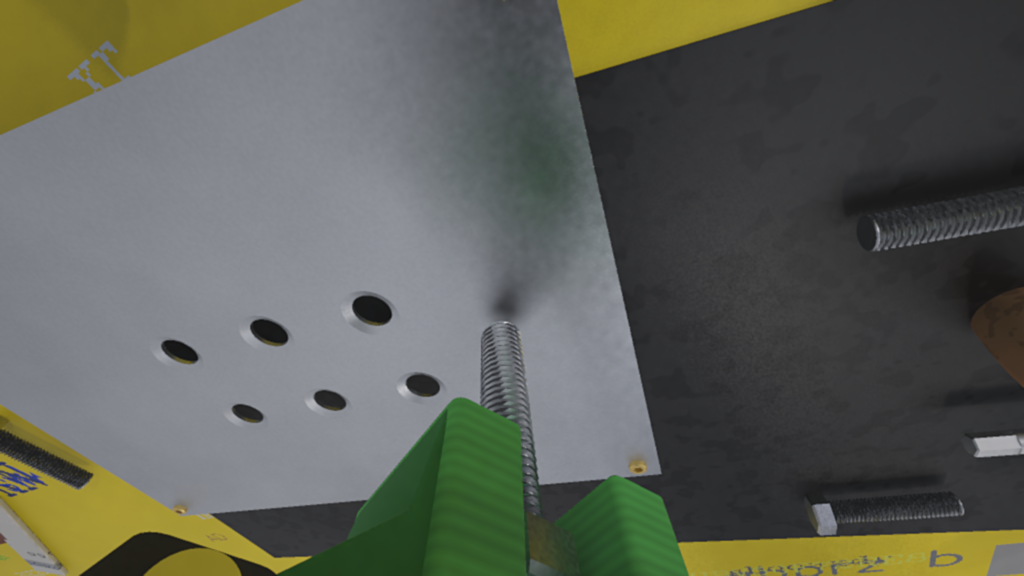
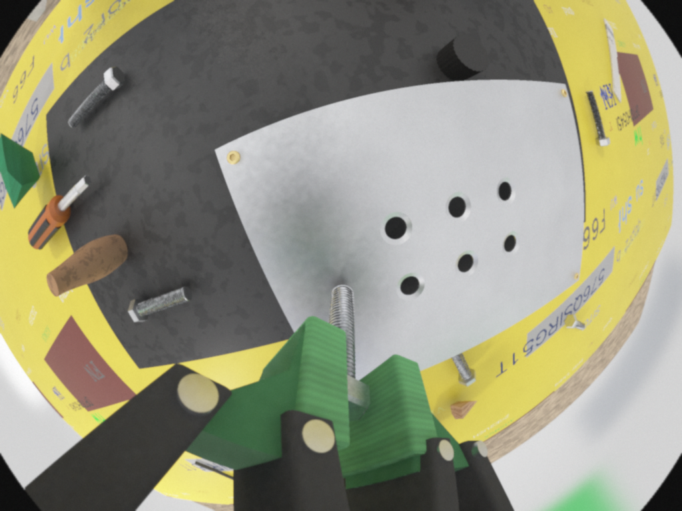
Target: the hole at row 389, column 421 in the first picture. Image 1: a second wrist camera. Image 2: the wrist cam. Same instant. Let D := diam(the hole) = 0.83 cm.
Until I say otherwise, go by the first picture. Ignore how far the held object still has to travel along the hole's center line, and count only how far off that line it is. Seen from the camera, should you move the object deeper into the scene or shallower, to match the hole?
Deeper
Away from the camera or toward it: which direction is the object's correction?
Away from the camera.
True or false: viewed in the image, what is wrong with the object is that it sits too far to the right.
True
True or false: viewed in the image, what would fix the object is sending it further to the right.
False
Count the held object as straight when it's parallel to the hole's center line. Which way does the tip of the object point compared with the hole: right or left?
Left
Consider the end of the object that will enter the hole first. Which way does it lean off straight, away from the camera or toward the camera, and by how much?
Away from the camera, 8.9°
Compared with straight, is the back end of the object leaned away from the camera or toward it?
Toward the camera
